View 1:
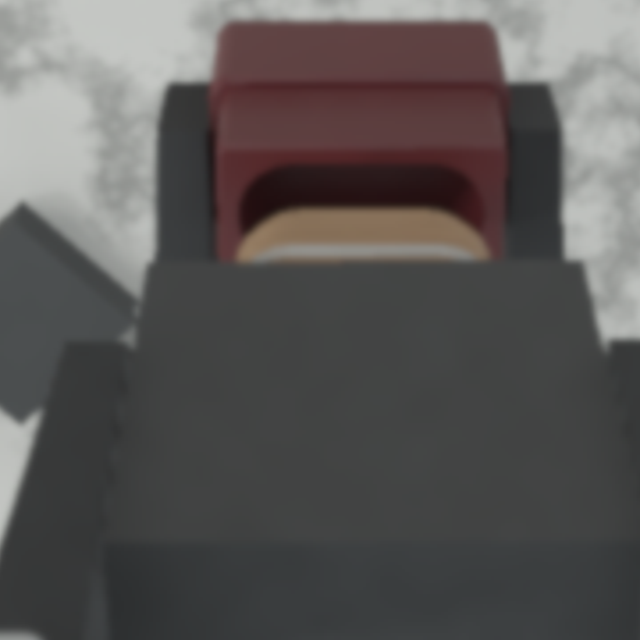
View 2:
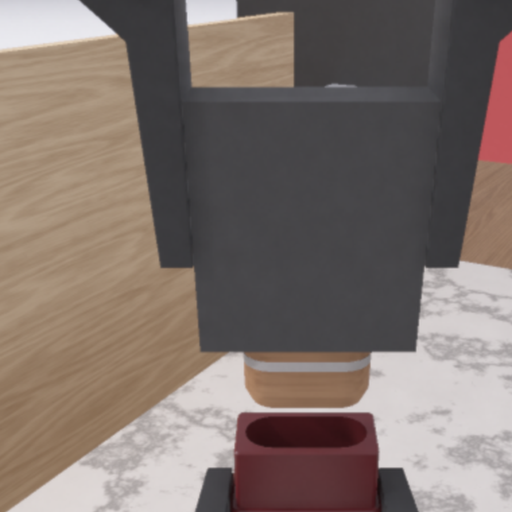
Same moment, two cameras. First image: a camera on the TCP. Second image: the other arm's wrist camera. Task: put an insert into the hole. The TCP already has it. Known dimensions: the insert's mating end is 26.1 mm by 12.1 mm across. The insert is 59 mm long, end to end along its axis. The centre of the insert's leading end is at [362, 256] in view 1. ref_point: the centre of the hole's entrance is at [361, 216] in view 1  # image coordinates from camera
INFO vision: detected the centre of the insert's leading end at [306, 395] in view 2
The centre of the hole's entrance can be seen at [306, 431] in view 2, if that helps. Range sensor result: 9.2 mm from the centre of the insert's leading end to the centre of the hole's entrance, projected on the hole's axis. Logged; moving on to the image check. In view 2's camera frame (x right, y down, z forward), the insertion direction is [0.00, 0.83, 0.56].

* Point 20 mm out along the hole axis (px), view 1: [364, 309]
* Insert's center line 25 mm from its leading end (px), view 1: [367, 385]
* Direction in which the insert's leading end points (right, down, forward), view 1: [-0.01, -0.50, 0.87]
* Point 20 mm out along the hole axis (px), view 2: [307, 349]
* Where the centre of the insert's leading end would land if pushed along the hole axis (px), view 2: [306, 431]
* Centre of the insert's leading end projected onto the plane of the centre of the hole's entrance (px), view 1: [361, 216]
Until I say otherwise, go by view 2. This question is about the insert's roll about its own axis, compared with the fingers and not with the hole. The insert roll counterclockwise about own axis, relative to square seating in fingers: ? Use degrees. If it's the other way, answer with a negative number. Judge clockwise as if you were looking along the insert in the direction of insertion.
0
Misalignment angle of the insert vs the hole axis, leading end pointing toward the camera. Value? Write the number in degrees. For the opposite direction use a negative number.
0
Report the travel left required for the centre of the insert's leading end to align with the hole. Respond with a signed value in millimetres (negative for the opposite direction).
0
